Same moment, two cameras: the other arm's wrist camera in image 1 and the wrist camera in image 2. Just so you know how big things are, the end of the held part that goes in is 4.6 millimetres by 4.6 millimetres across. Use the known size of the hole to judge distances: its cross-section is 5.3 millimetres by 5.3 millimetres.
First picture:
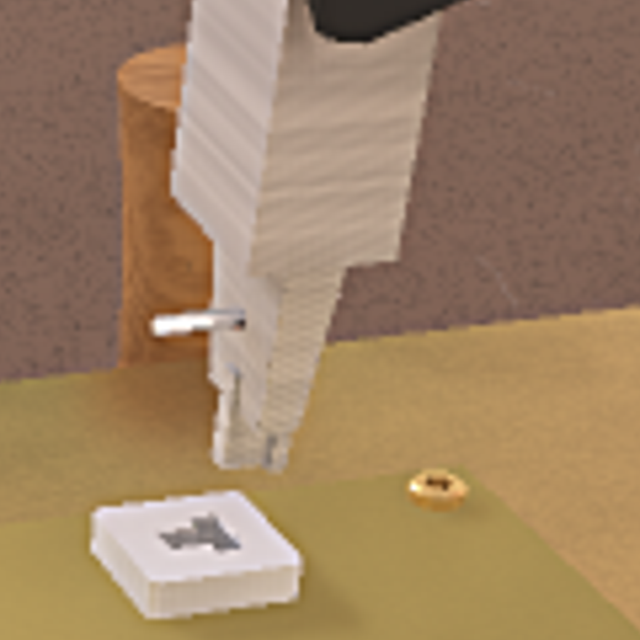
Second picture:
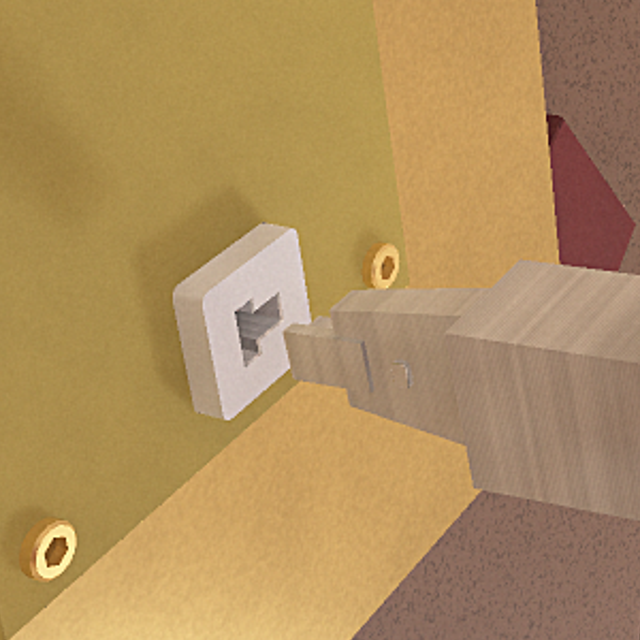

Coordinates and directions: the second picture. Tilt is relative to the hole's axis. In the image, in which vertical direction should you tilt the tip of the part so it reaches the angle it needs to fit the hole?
Up

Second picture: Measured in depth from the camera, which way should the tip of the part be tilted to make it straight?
Toward the camera

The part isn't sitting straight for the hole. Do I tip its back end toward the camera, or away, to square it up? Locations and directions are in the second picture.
Away

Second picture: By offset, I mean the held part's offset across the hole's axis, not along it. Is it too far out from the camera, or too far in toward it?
Too far in toward the camera, 2.8 mm.

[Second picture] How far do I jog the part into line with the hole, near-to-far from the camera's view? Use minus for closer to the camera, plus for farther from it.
+2.8 mm

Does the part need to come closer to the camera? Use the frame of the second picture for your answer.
No.
